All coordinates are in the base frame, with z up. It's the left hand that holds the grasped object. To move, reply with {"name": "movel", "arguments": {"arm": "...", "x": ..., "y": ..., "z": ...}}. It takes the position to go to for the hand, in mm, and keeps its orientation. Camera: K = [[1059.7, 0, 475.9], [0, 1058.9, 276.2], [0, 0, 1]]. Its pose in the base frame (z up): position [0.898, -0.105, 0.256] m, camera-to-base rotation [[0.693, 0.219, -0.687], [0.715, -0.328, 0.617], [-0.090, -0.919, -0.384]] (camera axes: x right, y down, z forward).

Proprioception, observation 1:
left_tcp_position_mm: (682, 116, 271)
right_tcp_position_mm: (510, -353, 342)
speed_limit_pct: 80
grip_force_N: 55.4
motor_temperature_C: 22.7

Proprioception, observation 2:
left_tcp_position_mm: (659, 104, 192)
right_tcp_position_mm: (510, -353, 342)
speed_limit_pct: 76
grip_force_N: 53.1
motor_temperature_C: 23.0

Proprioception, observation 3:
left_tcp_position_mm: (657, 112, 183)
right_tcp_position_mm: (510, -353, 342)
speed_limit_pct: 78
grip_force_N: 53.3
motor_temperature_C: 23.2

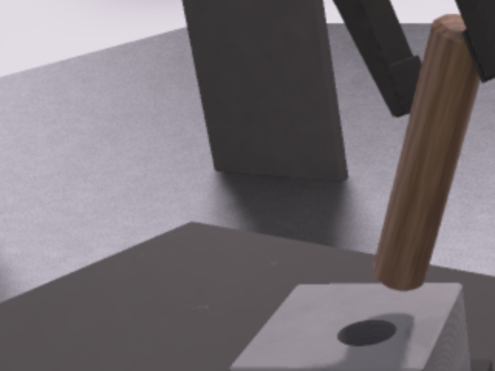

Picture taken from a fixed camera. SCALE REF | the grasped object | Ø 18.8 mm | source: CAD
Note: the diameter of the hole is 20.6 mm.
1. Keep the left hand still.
{"name": "movel", "arguments": {"arm": "left", "x": 657, "y": 112, "z": 183}}
